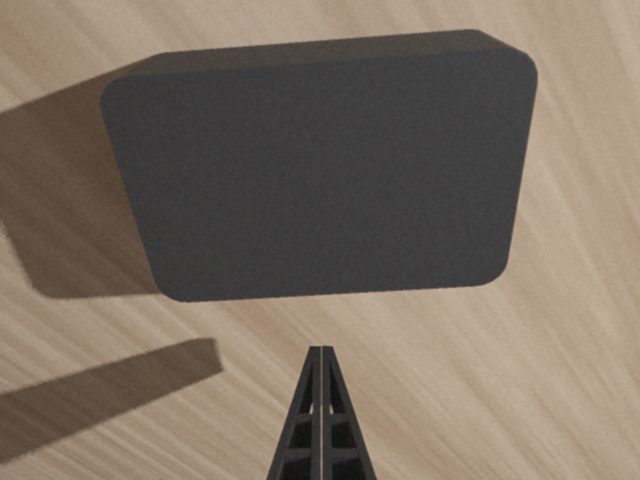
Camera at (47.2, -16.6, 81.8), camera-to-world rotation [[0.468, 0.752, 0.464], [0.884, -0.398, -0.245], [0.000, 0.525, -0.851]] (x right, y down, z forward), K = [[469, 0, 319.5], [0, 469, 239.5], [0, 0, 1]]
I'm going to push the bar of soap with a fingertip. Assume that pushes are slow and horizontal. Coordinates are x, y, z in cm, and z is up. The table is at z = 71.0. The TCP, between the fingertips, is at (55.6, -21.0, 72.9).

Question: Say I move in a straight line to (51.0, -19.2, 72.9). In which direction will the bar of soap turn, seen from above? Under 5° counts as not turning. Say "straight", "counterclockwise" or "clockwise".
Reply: clockwise

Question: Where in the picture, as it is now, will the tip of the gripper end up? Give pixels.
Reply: (297, 201)

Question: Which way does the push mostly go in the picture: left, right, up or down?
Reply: up
